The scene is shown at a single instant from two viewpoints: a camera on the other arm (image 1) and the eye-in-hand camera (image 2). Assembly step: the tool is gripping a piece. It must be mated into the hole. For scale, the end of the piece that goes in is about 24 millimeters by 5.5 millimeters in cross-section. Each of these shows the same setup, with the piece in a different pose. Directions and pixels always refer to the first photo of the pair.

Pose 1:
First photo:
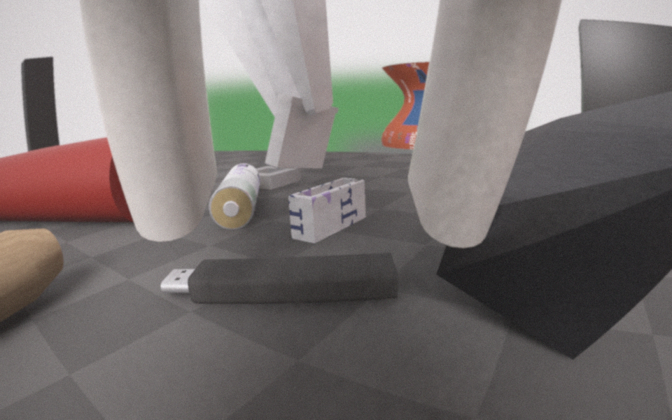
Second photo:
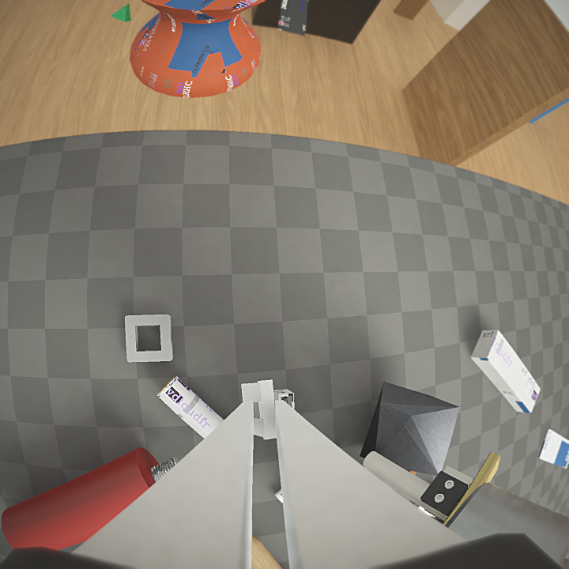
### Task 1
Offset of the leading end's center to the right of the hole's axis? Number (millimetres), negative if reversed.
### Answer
-10

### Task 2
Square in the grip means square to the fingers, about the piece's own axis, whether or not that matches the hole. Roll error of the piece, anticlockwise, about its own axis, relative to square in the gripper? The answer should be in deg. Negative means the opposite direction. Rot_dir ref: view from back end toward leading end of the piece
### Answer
4
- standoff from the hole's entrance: 4 mm

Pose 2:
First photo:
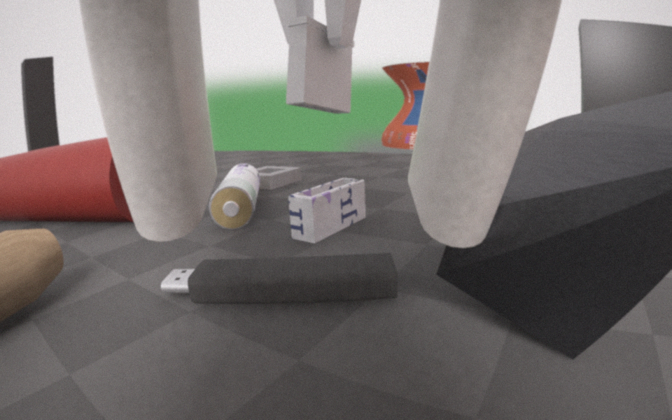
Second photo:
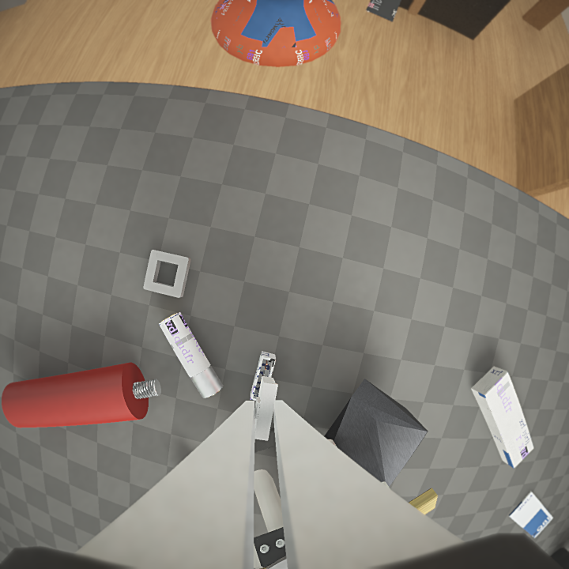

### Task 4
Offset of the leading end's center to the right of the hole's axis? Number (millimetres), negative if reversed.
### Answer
-1

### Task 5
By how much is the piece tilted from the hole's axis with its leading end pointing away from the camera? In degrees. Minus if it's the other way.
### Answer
-7

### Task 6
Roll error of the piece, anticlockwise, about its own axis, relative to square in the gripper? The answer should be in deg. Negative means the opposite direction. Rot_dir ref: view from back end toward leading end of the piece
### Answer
-11
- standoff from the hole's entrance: 23 mm

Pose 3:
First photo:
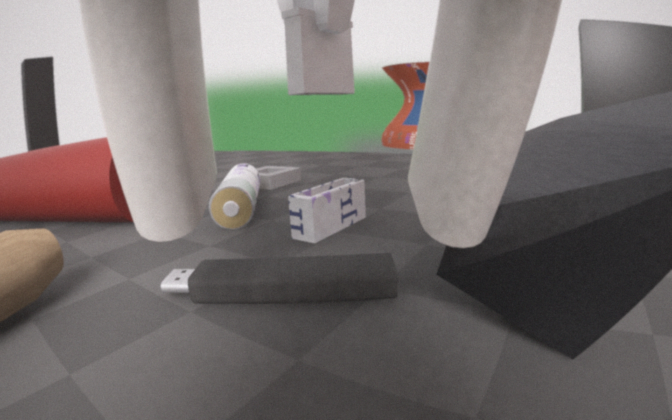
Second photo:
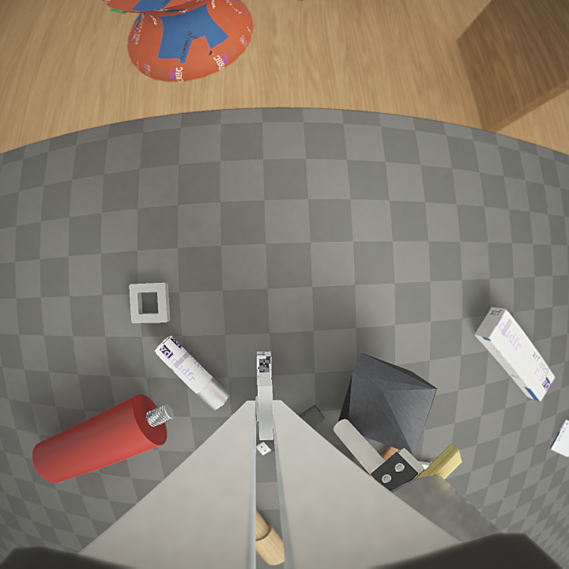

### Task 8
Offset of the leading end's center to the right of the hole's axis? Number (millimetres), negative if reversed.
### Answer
0

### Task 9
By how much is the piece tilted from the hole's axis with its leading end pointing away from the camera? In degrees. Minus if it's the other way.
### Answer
0

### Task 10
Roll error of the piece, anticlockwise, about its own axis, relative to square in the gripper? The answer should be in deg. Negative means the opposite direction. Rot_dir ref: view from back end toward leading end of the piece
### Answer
0
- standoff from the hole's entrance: 27 mm

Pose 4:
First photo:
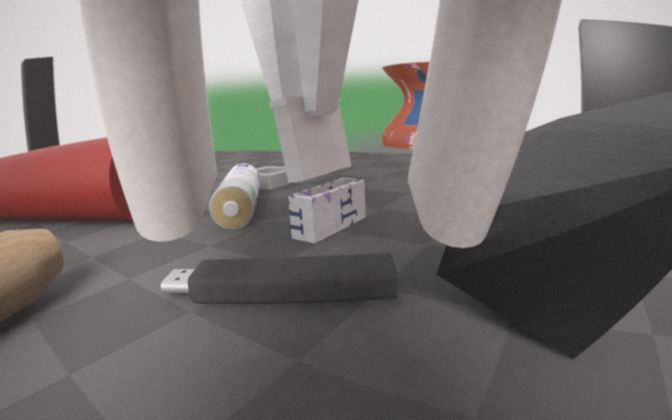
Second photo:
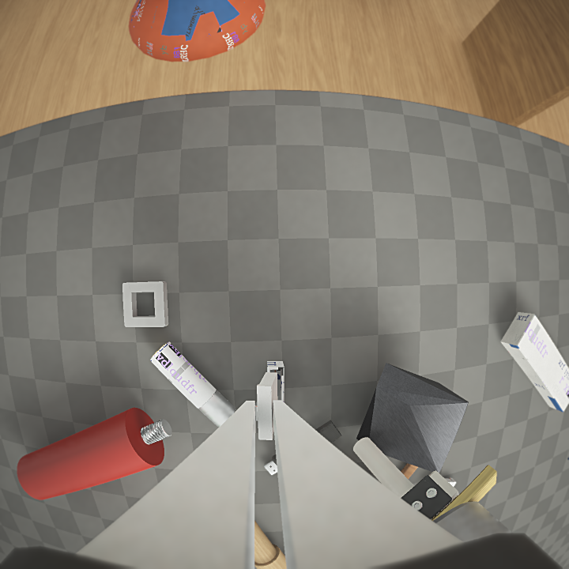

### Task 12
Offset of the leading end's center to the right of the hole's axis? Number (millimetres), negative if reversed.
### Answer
-2

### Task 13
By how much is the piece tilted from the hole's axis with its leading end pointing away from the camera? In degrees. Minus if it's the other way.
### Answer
-5

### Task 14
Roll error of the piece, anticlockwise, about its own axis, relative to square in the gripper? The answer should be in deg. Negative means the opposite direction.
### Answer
0
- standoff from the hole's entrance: 4 mm

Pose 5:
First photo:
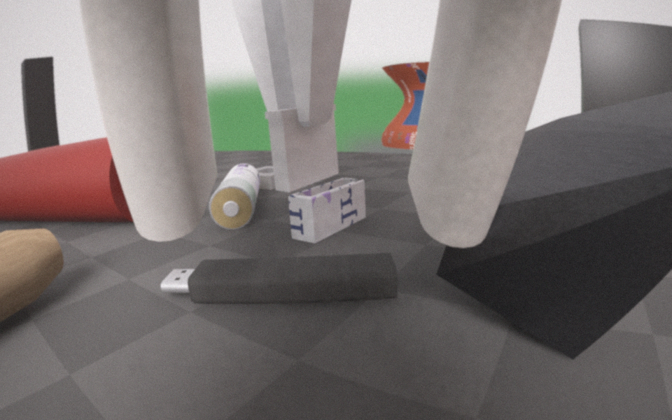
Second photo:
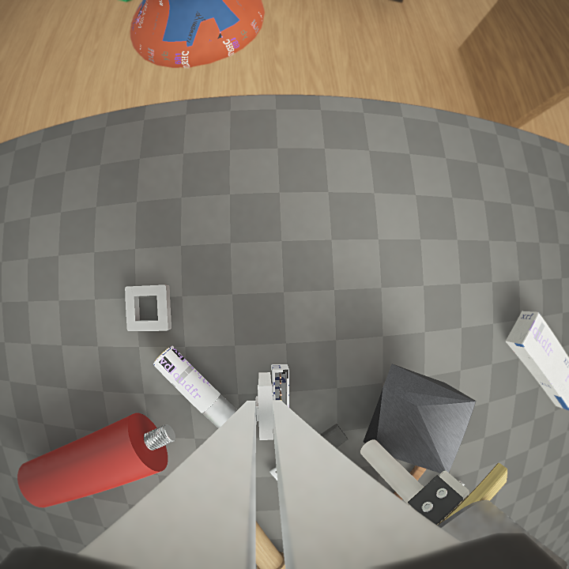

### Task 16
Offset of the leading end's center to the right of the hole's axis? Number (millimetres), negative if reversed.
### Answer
-6

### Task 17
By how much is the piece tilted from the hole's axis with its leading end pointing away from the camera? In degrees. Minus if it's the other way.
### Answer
2

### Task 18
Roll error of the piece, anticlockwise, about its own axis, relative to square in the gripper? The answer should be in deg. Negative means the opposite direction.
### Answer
0
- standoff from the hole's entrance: 1 mm
